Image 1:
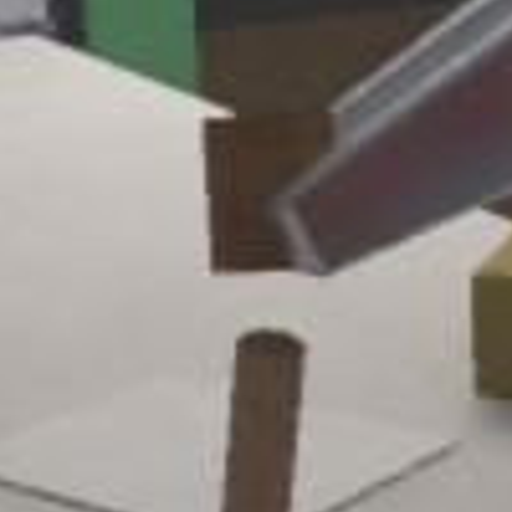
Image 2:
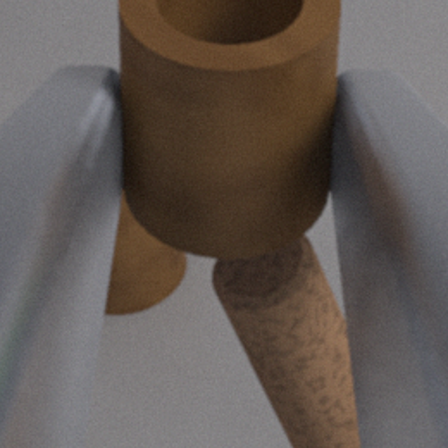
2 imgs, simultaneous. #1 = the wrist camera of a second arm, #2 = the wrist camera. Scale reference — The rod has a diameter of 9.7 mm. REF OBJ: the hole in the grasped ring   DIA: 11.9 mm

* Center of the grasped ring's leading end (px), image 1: [277, 268]
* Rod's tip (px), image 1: [271, 339]
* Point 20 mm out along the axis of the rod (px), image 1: [284, 200]
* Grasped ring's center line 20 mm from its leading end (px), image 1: [267, 120]
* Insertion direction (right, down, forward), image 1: [-0.10, 0.96, 0.28]
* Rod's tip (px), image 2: [260, 260]
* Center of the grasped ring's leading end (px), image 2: [226, 184]
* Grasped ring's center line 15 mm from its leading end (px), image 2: [229, 51]
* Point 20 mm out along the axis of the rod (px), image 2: [189, 108]
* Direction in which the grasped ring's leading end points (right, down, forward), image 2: [-0.03, 0.83, 0.56]
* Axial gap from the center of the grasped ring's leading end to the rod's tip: 10.3 mm
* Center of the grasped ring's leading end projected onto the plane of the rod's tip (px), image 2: [261, 259]
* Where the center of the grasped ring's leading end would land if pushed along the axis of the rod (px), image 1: [270, 339]

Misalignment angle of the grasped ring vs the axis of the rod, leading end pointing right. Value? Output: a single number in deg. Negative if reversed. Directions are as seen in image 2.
-18

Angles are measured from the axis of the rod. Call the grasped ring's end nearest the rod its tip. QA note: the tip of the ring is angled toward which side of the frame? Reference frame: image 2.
Left
